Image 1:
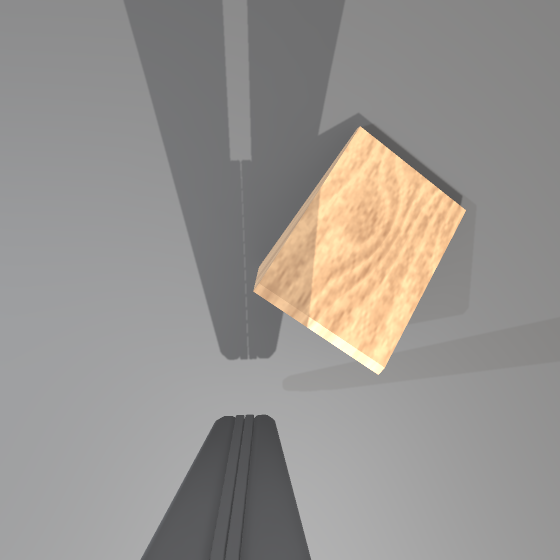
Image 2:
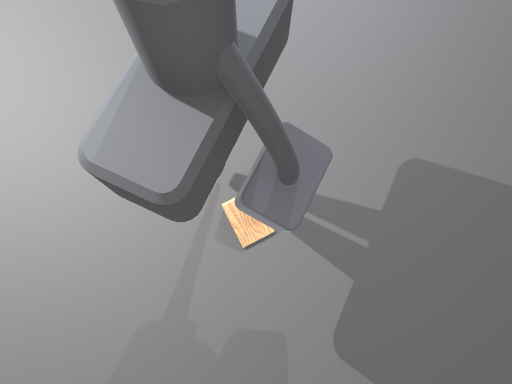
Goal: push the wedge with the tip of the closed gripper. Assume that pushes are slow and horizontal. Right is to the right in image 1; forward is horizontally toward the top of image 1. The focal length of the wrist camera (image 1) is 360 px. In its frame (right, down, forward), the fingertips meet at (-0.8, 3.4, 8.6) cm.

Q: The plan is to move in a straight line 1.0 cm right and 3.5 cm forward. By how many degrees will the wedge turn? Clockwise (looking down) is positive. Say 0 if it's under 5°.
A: 14

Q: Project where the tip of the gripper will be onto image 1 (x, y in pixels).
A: (286, 280)

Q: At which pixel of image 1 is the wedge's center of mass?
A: (350, 261)
